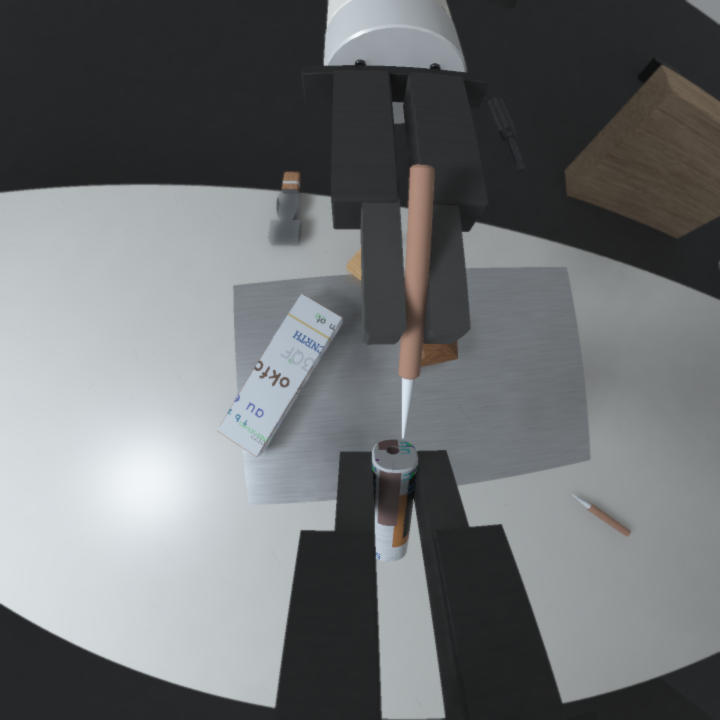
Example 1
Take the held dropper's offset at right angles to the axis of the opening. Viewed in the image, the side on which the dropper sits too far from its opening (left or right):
Right
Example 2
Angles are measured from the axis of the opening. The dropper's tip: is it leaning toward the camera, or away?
toward
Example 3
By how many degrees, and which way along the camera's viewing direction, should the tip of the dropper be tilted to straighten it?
3° away from the camera
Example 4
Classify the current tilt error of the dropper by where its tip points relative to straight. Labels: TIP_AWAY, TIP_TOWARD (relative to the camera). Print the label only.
TIP_TOWARD
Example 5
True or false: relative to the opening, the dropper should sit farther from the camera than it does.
True
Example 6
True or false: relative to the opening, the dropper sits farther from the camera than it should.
False
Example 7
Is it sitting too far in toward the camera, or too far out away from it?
Too far in toward the camera
